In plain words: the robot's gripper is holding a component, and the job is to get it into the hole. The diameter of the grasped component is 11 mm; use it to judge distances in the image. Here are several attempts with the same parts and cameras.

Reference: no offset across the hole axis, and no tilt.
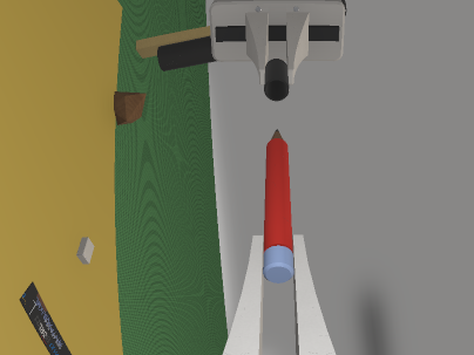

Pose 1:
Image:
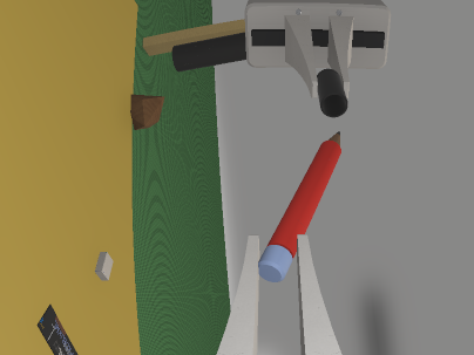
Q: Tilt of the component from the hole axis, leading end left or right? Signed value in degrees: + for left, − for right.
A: -19
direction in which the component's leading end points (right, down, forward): [0.35, -0.55, 0.76]

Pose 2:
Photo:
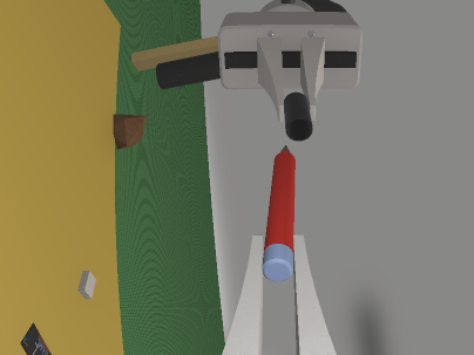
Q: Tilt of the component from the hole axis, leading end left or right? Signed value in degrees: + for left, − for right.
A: -3
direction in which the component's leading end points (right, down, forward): [0.05, -0.48, 0.88]

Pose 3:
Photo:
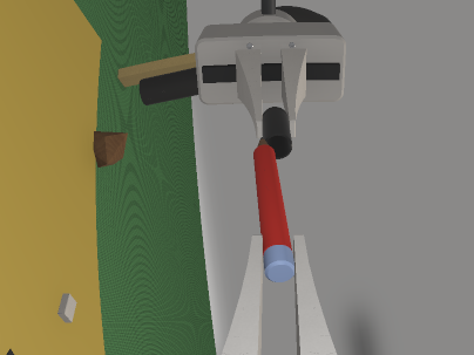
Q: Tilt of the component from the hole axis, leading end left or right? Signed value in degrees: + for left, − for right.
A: 2
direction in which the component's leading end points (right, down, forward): [-0.09, -0.53, 0.84]

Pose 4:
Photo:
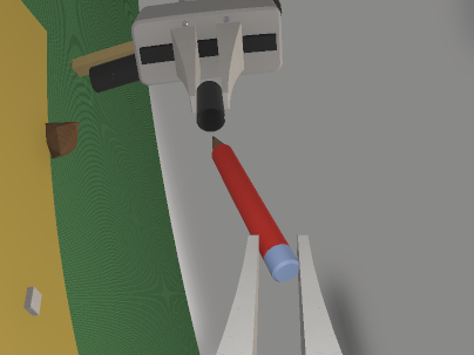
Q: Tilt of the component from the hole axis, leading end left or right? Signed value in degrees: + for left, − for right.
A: 12
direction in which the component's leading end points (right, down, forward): [-0.36, -0.53, 0.77]

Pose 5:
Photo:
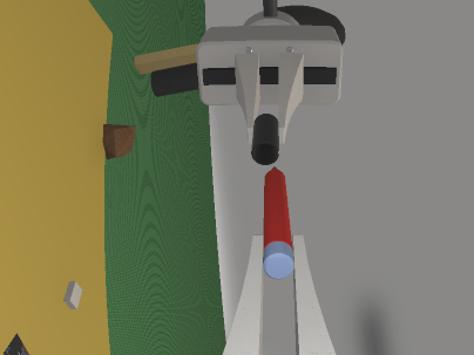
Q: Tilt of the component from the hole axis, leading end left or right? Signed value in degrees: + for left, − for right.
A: 1
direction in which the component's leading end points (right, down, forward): [-0.02, -0.35, 0.94]
